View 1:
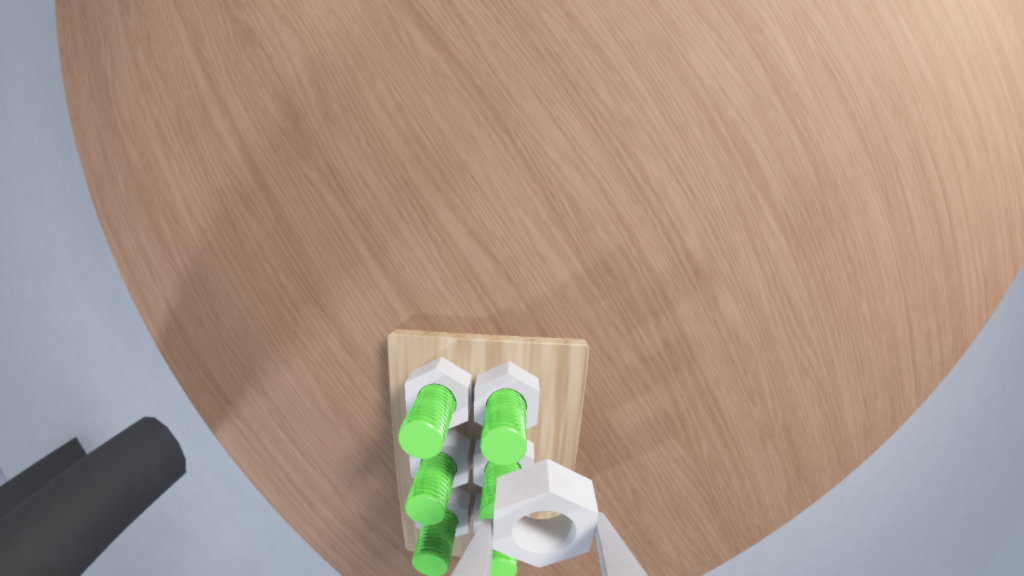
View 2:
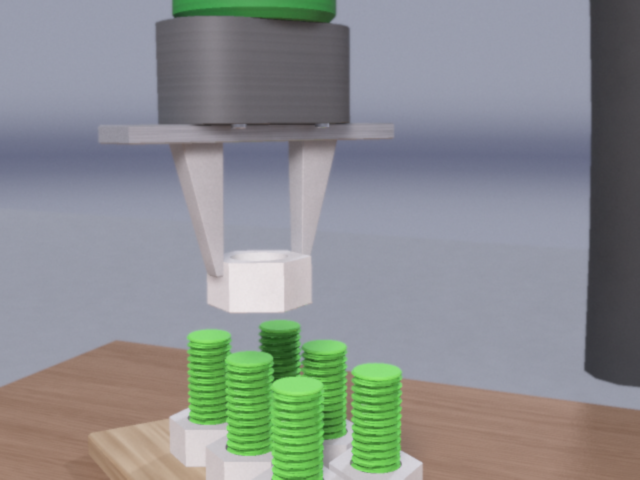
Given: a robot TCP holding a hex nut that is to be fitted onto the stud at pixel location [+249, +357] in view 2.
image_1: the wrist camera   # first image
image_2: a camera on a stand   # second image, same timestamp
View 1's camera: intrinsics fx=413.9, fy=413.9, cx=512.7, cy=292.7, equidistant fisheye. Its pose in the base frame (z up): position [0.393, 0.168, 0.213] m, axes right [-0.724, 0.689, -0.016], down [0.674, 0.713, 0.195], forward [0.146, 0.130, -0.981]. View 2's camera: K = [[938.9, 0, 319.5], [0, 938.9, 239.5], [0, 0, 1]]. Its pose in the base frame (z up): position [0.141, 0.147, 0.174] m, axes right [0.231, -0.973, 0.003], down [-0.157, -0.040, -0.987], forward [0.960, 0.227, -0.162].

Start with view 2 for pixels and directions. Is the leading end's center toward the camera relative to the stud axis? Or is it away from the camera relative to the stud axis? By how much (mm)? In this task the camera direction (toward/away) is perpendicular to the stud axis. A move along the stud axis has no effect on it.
Toward, 42 mm
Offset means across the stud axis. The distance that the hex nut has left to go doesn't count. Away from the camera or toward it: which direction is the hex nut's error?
Toward the camera.
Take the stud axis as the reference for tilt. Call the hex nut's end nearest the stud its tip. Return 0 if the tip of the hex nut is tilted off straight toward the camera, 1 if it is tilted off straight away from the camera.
0
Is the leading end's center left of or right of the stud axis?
Right
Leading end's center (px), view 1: (542, 499)
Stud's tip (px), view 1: (500, 517)
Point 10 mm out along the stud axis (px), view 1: (499, 532)
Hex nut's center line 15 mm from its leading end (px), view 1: (543, 528)
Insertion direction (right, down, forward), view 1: [0.02, -0.20, 0.98]
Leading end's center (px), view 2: (259, 303)
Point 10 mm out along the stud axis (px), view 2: (249, 333)
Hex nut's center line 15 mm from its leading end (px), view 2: (259, 262)
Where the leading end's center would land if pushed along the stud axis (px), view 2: (260, 389)
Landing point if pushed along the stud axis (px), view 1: (539, 450)
